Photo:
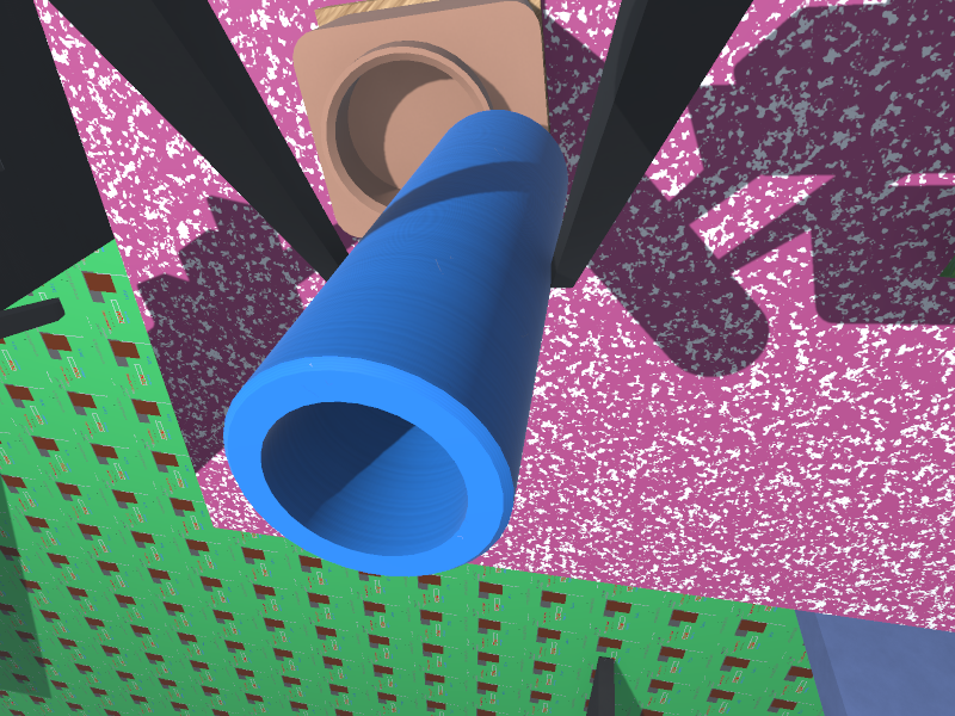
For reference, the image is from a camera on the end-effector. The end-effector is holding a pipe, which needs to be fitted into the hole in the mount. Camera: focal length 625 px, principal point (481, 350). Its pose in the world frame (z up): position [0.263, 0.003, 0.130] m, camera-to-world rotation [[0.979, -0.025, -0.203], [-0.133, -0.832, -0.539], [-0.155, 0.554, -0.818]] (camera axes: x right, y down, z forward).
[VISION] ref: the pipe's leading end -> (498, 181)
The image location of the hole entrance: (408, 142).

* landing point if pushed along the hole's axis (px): (498, 176)
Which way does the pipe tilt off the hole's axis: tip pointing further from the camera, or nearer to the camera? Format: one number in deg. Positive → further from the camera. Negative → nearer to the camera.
-3
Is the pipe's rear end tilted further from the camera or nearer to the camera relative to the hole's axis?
further
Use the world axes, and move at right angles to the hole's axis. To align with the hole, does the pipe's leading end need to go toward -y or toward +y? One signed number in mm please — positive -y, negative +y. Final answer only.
-12
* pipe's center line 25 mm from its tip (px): (483, 216)
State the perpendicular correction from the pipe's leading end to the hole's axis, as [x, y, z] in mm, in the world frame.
[-23.1, 12.2, 3.1]
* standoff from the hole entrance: 5 mm
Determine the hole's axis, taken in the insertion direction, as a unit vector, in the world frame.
[-0.13, 0.00, -0.99]
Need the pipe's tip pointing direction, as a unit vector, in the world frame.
[0.02, 0.00, -1.00]
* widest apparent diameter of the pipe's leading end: 139 px
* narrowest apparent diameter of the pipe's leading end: 133 px
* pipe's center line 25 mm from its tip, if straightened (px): (498, 215)
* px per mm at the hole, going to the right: 3.7
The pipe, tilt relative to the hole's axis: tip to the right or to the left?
right
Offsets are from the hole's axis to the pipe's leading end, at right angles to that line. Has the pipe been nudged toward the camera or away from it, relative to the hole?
Away from it
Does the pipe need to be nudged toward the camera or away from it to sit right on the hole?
Toward it
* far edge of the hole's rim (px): (397, 212)
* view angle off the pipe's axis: 21°
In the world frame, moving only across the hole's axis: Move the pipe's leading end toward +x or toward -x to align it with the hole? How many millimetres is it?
23 mm -x
